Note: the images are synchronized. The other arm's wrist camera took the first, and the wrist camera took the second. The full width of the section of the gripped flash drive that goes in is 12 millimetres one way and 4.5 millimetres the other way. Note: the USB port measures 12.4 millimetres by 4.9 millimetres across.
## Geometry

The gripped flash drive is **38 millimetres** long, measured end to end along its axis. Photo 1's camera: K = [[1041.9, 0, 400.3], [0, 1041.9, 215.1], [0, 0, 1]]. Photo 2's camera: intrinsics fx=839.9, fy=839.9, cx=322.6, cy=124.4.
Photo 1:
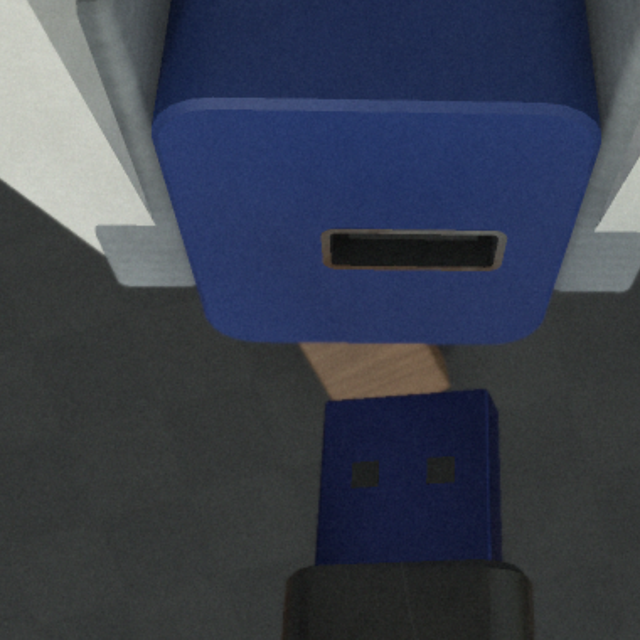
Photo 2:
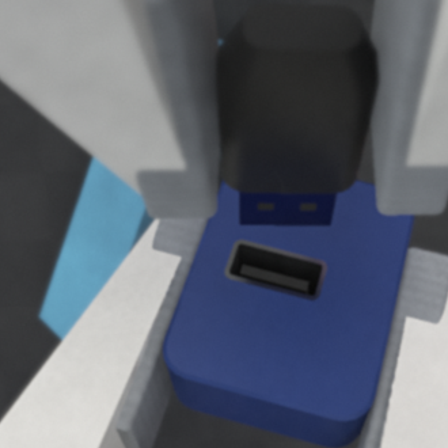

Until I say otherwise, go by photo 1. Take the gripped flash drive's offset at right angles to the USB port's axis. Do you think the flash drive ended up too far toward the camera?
No
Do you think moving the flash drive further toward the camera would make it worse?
No
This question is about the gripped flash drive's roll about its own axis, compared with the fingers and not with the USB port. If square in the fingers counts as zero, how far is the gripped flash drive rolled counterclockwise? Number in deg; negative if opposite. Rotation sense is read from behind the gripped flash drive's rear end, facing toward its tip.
0
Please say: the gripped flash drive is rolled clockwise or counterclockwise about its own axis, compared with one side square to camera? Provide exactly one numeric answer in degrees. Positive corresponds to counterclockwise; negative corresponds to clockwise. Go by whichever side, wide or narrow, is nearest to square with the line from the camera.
14
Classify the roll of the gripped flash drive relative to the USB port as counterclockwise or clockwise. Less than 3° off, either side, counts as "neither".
Counterclockwise
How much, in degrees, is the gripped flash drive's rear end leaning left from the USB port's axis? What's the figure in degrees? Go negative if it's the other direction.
1
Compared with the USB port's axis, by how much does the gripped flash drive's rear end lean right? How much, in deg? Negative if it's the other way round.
-1
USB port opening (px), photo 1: (413, 250)
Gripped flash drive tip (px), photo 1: (412, 404)
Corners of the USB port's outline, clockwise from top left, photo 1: (329, 232), (499, 234), (492, 266), (331, 264)
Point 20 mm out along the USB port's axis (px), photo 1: (415, 518)
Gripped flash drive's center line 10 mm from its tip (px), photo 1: (409, 544)
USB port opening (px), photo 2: (276, 269)
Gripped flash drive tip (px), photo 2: (285, 211)
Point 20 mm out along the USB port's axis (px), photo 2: (277, 203)
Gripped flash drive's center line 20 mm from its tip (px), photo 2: (292, 130)
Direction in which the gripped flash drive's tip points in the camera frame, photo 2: [-0.08, 0.53, 0.84]
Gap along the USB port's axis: 10.8 mm
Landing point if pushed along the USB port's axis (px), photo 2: (283, 245)
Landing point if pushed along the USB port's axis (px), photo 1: (411, 274)
